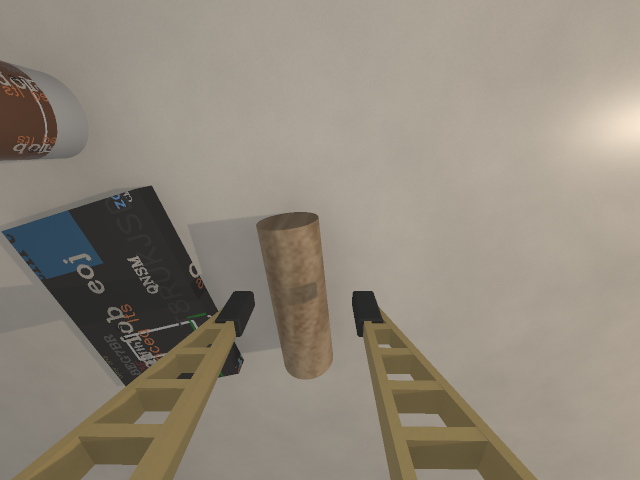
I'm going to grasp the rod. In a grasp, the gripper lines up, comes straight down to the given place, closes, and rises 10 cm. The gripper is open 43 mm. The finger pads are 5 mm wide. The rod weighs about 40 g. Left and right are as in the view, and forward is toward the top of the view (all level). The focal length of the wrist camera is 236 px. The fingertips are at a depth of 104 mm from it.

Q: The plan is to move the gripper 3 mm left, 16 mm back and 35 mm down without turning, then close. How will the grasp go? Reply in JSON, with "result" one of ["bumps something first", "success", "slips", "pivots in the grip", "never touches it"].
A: {"result": "success"}

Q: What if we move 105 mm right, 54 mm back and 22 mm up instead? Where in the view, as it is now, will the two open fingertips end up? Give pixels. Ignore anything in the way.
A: [495, 438] and [598, 439]

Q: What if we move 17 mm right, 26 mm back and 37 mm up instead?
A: [283, 427] and [412, 429]
